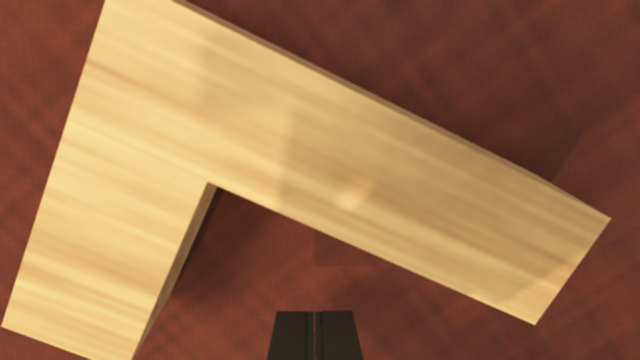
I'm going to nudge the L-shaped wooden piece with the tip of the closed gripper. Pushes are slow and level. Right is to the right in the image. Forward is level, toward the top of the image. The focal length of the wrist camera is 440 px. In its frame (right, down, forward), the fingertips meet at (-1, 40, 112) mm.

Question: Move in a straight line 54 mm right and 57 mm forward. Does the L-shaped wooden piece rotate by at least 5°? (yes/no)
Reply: yes

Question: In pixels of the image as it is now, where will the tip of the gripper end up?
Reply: (559, 114)

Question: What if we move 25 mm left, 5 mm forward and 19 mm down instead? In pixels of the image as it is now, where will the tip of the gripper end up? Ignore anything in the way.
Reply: (229, 281)
